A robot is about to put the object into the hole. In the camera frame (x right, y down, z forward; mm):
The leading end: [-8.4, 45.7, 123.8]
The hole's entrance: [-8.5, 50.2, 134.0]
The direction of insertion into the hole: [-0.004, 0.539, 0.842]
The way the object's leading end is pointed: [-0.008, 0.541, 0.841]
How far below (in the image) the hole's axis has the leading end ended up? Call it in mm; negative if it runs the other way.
1.6
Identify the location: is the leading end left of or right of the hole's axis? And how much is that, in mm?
0.1 mm right
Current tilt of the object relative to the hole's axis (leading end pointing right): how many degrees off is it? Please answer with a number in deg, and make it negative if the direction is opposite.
-0.3
